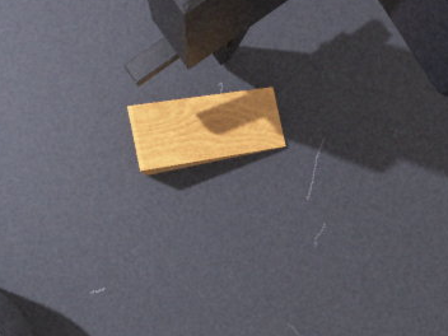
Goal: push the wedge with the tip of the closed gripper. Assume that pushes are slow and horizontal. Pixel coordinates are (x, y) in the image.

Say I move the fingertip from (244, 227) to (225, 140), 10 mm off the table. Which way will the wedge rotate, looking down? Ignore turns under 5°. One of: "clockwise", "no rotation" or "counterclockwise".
counterclockwise
